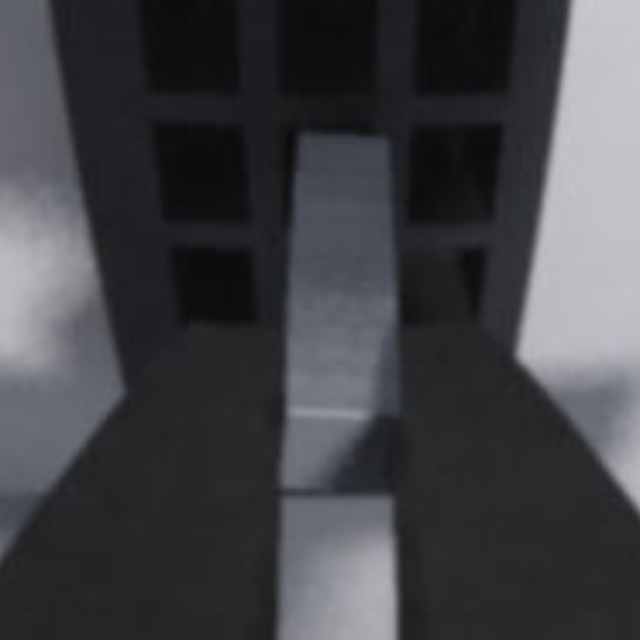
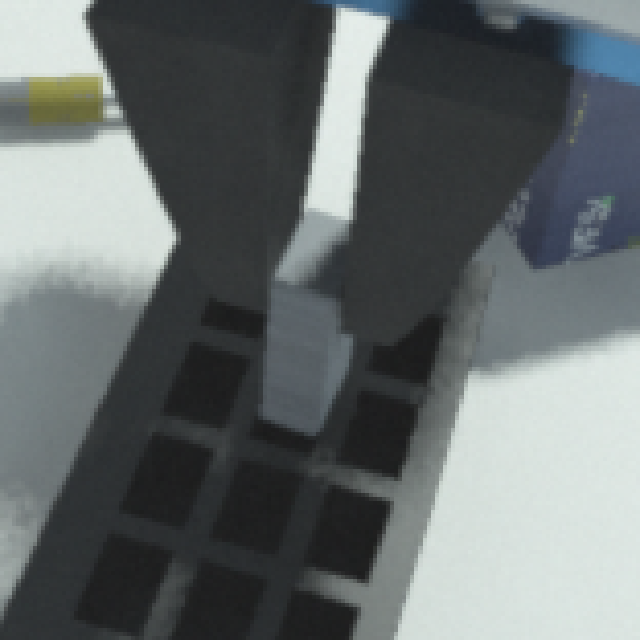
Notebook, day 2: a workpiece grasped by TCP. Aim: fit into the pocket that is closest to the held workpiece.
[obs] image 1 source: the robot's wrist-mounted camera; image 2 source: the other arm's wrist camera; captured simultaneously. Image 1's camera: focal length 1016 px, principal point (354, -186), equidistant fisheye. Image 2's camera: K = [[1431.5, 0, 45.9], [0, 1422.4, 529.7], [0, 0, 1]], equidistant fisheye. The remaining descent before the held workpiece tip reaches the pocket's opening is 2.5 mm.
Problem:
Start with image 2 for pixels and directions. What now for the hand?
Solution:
Swing the workpiece's back end 4° farther from the camera, pivoting on its tip. Twist it 5° counterclockwise, as seen from its back end. Shift the workpiece 1 mm left and 2 mm closer to the camera. Then guide it straight in.
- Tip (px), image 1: (338, 181)
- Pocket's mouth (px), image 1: (327, 177)
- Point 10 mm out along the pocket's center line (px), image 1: (326, 238)
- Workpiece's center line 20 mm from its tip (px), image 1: (337, 323)
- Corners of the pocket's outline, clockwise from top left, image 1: (279, 124), (375, 124), (372, 226), (283, 226)
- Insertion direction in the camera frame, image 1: [-0.01, -0.36, 0.93]
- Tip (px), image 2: (304, 393)
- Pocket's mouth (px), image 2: (292, 408)
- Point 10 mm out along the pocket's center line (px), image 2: (298, 369)
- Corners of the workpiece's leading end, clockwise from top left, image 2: (293, 349), (347, 368), (316, 438), (260, 418)
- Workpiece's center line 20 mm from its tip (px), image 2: (313, 317)
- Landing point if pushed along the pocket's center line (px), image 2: (303, 402)
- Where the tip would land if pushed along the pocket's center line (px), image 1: (338, 166)
